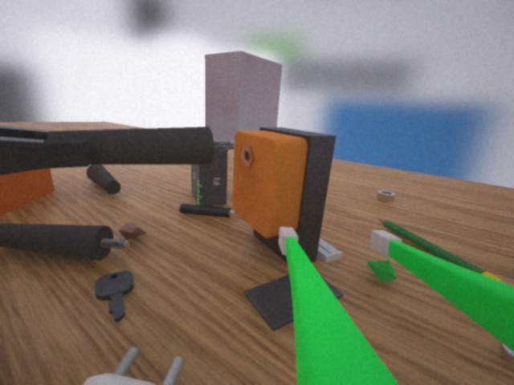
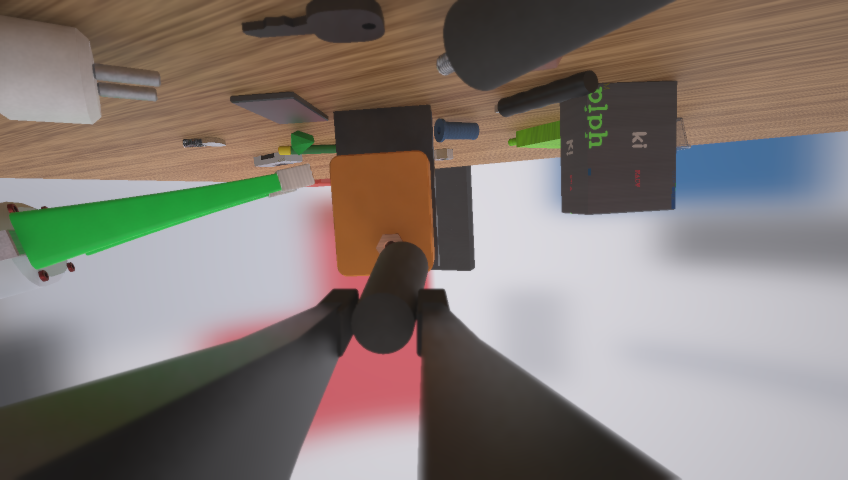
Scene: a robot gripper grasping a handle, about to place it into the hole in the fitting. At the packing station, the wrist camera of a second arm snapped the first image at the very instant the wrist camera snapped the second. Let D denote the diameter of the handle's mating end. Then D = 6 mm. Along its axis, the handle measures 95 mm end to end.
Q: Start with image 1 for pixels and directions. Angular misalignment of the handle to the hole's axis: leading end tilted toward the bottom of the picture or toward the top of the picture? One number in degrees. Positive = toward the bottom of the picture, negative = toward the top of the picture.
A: +1
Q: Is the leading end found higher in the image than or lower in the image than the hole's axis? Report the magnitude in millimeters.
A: Higher, 7.4 mm
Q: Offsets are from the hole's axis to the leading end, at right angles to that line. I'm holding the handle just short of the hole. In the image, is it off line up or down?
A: up
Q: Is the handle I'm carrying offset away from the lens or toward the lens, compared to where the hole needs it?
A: It's offset away from the lens.
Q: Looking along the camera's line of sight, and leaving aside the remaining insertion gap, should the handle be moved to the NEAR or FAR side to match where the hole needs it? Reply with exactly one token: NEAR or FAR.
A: NEAR
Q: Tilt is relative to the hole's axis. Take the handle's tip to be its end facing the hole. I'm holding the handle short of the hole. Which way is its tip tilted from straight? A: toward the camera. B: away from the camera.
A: A
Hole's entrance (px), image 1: (246, 156)
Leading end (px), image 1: (232, 145)
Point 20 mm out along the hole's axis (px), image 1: (218, 157)
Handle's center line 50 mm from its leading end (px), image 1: (151, 146)
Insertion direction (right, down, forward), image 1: [0.85, -0.12, 0.51]
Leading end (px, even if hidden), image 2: (404, 260)
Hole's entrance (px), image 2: (391, 247)
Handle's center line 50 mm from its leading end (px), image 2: (396, 283)
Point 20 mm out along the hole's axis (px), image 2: (384, 253)
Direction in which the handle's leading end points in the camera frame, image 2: [0.01, -0.11, 0.99]
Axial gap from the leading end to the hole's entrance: 6.5 mm
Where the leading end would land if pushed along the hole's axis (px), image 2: (405, 258)
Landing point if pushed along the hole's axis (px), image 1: (241, 145)
